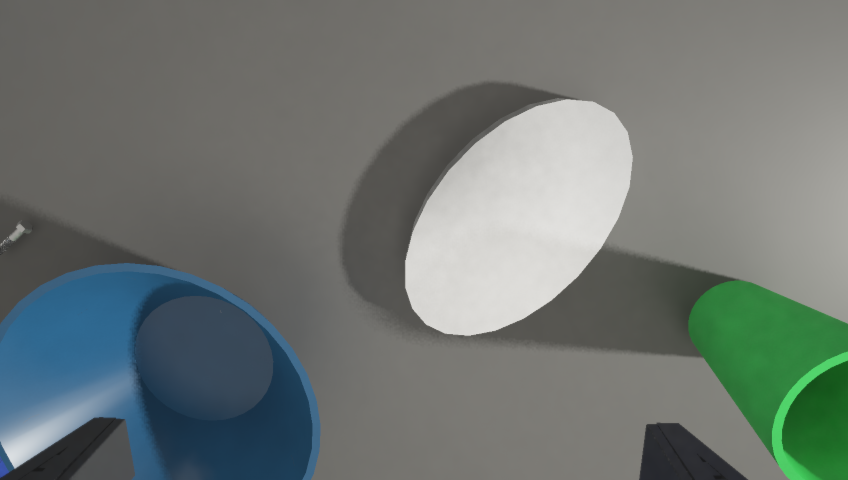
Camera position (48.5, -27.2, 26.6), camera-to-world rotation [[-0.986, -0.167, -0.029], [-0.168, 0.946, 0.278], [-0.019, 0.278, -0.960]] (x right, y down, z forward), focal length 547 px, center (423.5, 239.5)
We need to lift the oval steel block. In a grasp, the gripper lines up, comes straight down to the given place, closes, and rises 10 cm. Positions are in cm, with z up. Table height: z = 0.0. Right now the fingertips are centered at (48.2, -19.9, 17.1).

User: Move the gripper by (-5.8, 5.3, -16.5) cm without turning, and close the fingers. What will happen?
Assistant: The fingers miss it, and close on air.

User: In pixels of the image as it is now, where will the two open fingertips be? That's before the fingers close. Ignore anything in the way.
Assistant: (408, 346) and (608, 348)
